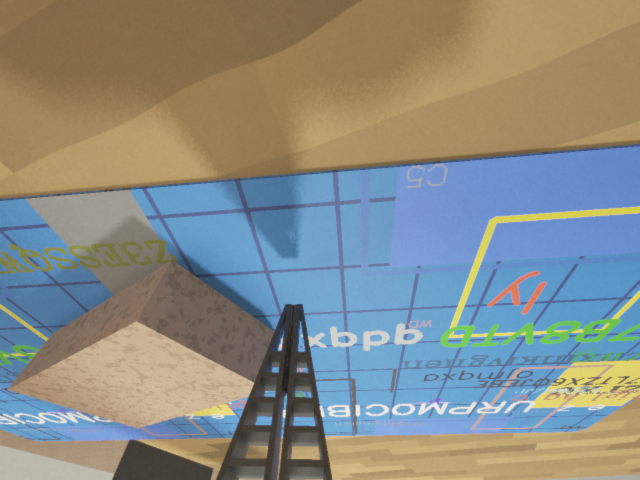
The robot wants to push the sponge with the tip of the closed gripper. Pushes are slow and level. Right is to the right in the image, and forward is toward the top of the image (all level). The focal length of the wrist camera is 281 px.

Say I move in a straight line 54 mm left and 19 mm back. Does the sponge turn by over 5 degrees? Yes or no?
Yes
